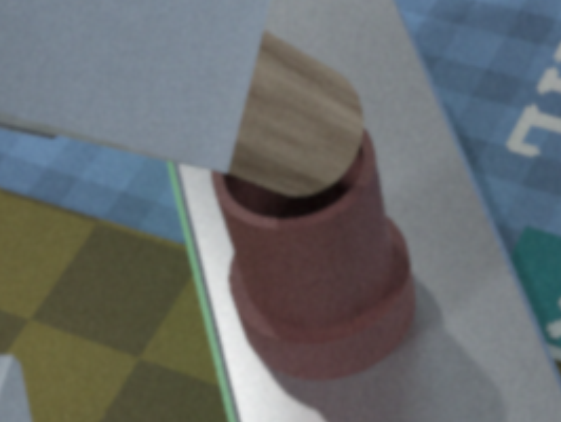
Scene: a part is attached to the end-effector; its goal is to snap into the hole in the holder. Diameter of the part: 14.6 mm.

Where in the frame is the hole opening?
[292, 163]
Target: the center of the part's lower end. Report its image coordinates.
[303, 129]
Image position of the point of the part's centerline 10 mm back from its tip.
[256, 107]
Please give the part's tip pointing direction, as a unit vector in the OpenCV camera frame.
[0.44, 0.19, 0.88]
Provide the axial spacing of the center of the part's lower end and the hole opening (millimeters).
8.7
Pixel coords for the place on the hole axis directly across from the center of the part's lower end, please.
[280, 111]
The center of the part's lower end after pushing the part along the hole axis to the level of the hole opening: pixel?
[315, 181]
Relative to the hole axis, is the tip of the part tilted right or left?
right
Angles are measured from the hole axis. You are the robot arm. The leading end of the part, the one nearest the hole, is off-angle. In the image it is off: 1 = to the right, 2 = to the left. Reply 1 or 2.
1
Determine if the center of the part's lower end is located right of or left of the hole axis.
right
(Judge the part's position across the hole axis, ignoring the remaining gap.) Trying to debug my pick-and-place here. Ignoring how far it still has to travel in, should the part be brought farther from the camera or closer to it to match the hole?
Farther
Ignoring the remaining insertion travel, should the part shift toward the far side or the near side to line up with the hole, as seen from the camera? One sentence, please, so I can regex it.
It should shift toward the far side.
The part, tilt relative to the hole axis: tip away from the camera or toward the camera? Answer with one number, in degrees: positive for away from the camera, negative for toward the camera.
21.6
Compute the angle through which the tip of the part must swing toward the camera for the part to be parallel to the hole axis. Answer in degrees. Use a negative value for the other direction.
21.6
